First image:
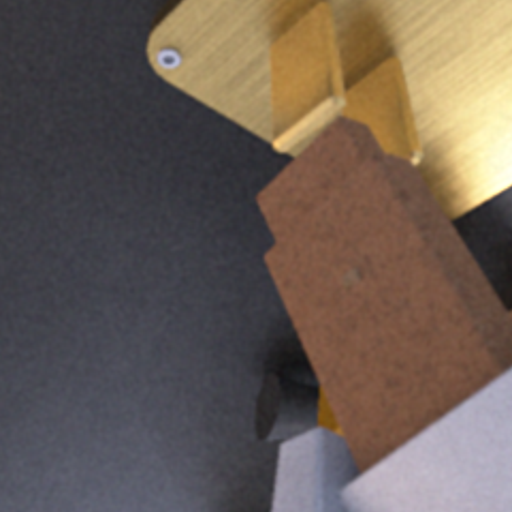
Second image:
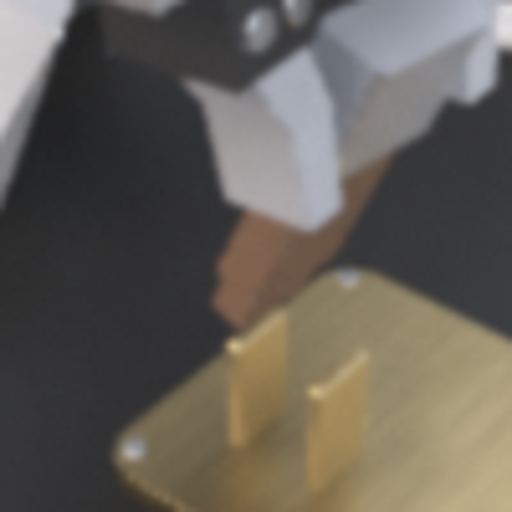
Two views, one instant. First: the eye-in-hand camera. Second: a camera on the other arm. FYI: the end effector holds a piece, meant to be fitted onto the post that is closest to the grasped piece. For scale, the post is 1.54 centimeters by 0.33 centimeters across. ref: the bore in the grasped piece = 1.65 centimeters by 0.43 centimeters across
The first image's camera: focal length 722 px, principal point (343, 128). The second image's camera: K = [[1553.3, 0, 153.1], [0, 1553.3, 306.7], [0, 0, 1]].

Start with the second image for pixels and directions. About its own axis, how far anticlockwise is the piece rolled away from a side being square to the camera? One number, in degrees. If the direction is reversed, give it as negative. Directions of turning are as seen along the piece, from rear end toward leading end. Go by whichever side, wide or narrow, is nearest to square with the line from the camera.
-21
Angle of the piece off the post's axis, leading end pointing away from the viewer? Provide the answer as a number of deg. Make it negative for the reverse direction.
+6
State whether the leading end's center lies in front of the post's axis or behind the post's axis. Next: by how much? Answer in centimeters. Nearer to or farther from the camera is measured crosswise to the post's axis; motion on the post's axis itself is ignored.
in front, 0.01 cm
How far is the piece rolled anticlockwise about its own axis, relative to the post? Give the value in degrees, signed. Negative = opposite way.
0
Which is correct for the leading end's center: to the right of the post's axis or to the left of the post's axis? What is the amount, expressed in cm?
0.00 cm
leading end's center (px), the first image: (310, 160)
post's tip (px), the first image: (308, 128)
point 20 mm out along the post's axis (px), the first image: (317, 230)
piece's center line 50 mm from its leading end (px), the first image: (486, 488)
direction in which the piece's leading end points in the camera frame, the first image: [-0.43, -0.73, 0.53]
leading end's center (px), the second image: (257, 296)
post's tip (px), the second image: (258, 324)
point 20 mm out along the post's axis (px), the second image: (257, 239)
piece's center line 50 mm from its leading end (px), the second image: (367, 95)
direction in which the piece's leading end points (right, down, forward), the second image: [-0.31, 0.64, 0.70]
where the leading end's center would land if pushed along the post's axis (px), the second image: (258, 324)
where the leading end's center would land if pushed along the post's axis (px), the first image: (308, 129)
